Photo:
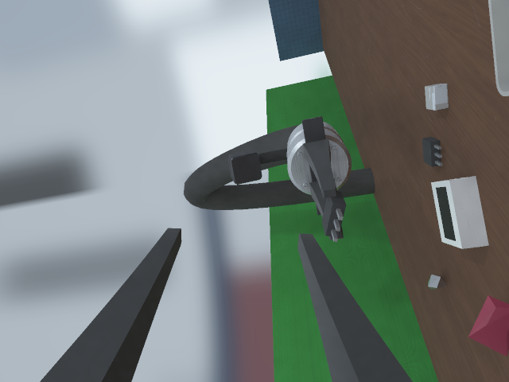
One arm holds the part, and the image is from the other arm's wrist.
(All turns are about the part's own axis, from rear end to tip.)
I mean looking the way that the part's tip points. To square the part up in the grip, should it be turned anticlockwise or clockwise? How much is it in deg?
Clockwise, 19°
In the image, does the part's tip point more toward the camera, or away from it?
Toward
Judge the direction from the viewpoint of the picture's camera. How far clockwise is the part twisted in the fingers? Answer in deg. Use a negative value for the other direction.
19
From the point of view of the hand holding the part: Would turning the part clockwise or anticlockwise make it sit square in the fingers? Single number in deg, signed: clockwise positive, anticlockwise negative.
19
